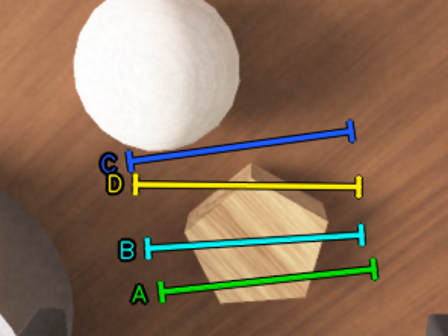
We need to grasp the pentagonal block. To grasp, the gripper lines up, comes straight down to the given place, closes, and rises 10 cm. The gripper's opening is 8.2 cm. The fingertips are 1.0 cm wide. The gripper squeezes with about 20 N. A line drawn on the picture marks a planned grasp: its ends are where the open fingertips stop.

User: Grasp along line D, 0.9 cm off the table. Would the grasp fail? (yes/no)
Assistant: yes
